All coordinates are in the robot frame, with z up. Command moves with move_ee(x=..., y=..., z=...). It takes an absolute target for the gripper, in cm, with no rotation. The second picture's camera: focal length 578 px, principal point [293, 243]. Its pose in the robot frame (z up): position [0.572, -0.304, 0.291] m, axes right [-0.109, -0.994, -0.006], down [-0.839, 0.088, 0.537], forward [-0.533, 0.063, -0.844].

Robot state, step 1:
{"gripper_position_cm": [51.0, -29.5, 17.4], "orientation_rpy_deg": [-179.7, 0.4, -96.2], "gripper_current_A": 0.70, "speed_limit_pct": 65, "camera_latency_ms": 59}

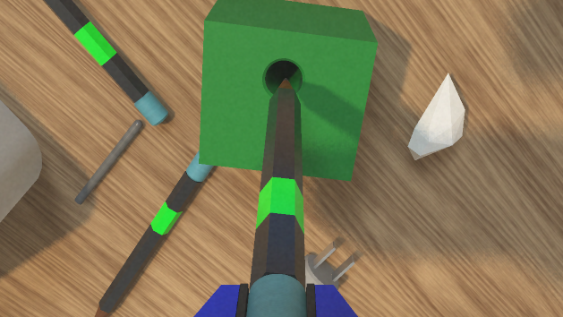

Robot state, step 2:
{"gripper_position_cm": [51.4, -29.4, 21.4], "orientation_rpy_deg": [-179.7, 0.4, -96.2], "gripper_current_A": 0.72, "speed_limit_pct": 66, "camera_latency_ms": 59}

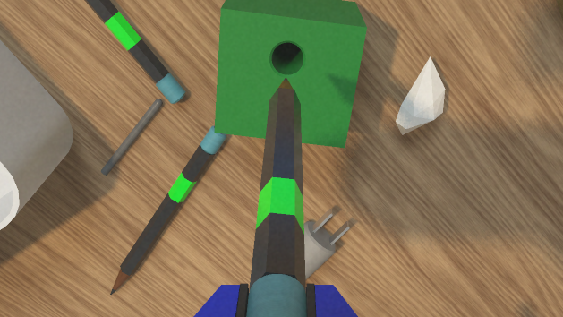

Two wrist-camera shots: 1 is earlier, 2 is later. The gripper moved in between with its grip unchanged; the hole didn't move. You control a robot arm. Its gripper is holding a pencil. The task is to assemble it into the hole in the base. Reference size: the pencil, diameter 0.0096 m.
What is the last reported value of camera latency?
59 ms
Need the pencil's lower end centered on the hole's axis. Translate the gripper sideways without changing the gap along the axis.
move_ee(x=51.0, y=-29.3, z=21.4)
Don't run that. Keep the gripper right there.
move_ee(x=51.4, y=-29.4, z=21.4)
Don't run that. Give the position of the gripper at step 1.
[51.0, -29.5, 17.4]
